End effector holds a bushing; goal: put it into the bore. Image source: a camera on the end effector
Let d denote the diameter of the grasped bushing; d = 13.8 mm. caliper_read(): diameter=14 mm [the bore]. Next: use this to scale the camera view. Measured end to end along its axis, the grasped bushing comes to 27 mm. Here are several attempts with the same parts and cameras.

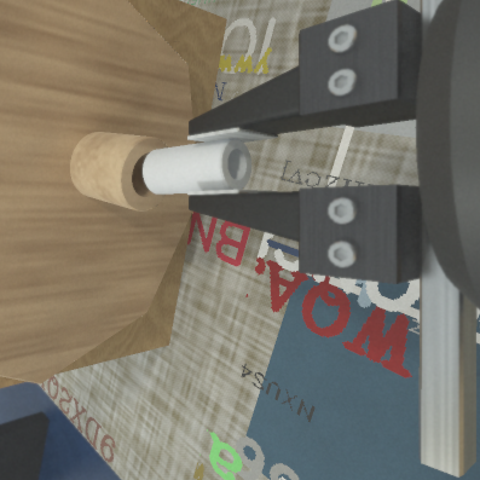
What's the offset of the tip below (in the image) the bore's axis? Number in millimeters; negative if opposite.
-1.5
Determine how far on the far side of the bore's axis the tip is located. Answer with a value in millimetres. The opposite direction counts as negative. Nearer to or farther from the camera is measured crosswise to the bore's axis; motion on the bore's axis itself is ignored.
+1.1
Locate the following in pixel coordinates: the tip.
(158,171)
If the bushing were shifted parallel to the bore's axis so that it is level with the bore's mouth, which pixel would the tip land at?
(151,170)

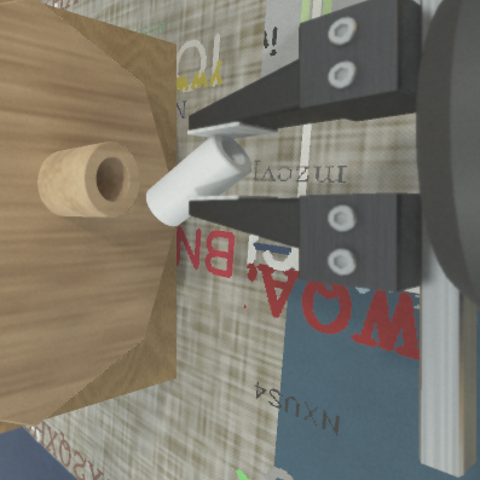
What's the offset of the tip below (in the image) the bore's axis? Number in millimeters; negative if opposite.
+9.0
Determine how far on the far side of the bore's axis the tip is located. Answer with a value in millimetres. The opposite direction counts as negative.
+10.0
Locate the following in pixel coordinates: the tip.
(164,206)
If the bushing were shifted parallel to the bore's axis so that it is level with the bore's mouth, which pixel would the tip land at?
(137,206)

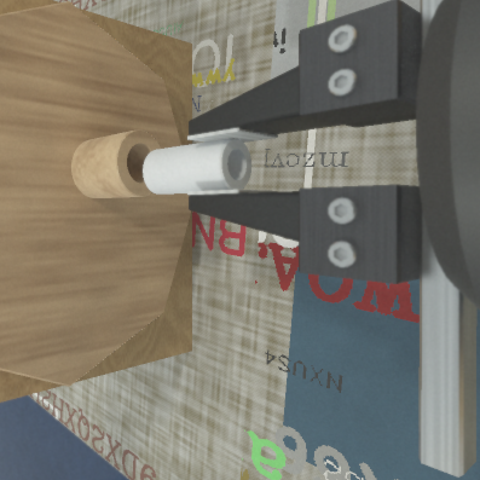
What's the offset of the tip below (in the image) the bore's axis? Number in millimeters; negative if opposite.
+3.4
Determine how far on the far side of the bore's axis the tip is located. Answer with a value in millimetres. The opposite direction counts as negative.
-9.3
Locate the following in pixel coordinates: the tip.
(158,171)
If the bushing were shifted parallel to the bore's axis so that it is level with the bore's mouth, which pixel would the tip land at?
(122,175)

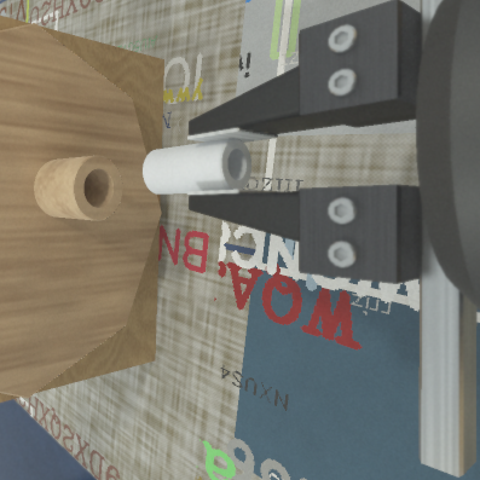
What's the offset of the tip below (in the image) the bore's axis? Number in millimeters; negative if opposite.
-5.0
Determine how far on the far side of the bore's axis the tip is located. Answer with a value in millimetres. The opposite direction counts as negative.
+1.1
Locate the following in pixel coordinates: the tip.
(158,171)
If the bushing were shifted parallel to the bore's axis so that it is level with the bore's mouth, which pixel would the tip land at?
(101,174)

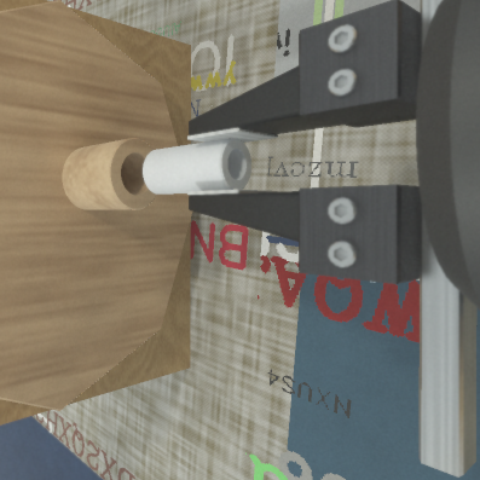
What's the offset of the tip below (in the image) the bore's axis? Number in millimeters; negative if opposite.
0.0
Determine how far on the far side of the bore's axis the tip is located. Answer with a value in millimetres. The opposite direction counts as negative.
0.0
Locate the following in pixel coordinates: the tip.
(158,171)
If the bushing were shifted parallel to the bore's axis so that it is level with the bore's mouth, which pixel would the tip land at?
(136,173)

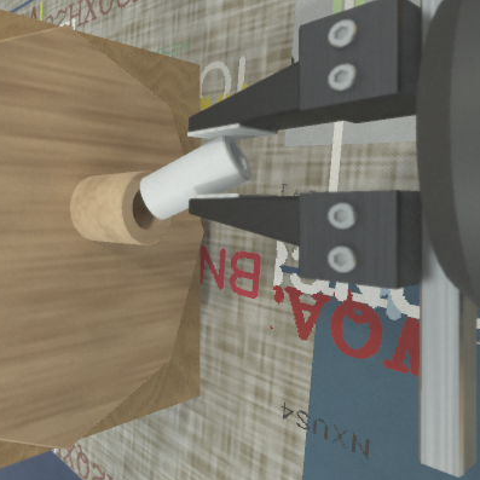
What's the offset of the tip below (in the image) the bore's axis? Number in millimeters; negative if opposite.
-2.9
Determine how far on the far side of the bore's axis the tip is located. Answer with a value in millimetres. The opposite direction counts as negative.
-3.1
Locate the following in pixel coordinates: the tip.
(154,198)
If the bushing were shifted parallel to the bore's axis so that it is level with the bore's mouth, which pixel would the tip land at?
(141,198)

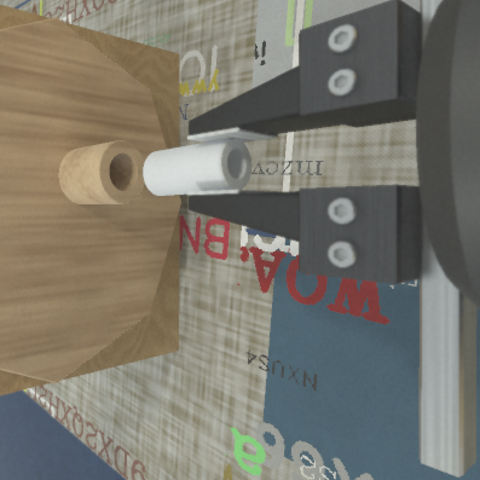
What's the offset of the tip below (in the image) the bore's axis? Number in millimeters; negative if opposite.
+1.6
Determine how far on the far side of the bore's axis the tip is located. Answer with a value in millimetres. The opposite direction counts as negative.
-9.2
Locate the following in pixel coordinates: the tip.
(159,173)
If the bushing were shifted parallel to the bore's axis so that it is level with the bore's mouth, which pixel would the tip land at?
(104,178)

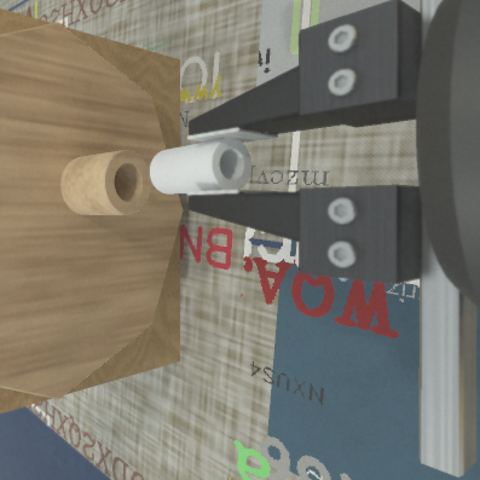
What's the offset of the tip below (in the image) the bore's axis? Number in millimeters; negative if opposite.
-2.5
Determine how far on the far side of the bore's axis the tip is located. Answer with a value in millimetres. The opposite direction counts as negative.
-4.0
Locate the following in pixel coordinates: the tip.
(168,171)
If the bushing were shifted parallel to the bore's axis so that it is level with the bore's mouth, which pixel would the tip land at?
(120,176)
